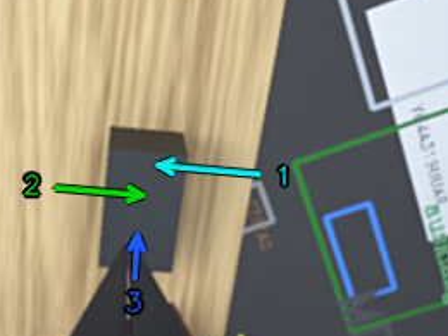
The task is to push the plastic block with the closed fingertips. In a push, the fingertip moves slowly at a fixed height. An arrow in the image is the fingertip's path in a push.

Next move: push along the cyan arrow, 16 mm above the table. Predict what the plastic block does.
It slides, and turns counterclockwise by about 20° (seen from above).
